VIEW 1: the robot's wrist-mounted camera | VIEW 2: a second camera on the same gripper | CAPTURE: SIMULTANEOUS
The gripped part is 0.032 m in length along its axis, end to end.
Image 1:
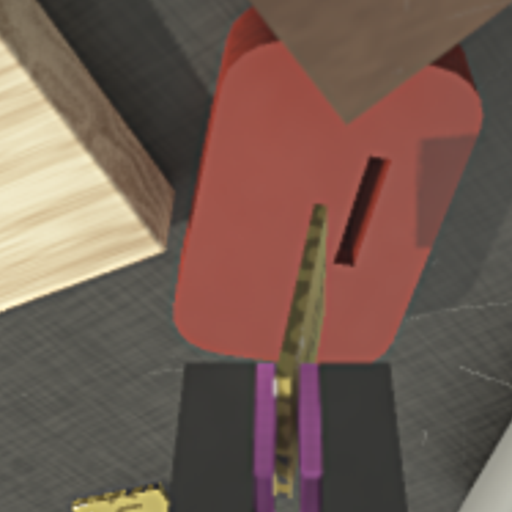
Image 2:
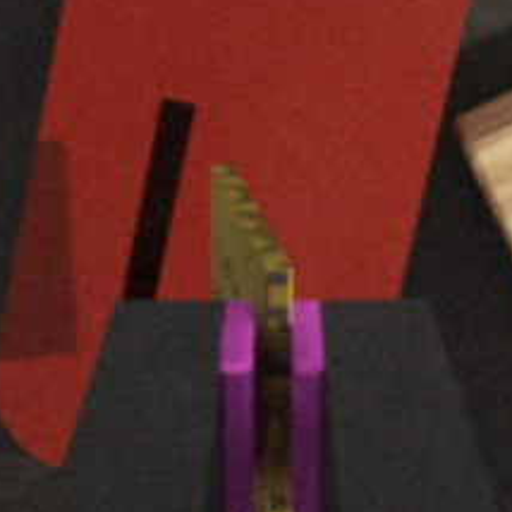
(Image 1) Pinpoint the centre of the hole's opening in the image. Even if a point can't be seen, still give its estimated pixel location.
(361, 213)

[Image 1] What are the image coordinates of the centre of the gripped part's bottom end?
(319, 261)

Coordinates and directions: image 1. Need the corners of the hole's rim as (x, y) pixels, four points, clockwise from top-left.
(369, 155), (392, 159), (354, 266), (332, 263)

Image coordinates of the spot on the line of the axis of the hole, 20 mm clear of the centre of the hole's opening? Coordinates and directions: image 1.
(370, 304)

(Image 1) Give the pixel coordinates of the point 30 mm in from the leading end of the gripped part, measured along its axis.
(285, 427)

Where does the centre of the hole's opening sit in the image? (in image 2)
(155, 211)

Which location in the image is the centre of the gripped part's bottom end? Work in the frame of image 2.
(222, 276)

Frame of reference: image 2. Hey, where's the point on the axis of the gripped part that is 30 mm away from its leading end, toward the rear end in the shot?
(274, 399)

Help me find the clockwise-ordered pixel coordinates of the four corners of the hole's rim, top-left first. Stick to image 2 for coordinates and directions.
(161, 97), (196, 104), (150, 323), (116, 316)

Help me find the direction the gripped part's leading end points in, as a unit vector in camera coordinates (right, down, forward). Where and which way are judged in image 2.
[-0.18, -0.18, 0.97]

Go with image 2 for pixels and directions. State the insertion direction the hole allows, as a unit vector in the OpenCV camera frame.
[0.00, -0.16, 0.99]

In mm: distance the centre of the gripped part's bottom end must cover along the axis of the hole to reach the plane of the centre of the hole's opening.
14 mm

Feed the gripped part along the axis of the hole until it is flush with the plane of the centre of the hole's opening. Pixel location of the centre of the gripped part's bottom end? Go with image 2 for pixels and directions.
(226, 237)

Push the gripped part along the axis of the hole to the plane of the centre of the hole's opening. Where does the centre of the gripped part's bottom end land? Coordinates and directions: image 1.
(316, 200)

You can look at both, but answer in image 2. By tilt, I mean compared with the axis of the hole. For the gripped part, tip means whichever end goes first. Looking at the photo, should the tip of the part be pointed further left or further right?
It should be pointed further right.

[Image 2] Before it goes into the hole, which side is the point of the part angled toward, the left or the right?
It's angled toward the left.

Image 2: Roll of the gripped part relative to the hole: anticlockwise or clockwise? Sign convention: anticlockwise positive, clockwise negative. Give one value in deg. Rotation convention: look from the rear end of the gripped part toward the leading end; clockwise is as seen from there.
12

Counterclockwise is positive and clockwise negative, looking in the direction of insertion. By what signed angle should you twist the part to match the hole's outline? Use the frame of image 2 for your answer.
-12°

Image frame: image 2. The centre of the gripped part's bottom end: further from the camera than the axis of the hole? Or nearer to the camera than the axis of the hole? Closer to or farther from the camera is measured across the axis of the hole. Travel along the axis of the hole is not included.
Further

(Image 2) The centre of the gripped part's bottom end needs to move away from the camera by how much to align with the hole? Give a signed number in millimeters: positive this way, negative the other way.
-1

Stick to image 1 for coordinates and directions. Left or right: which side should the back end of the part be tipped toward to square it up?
Right

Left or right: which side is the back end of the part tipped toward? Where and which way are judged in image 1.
Left
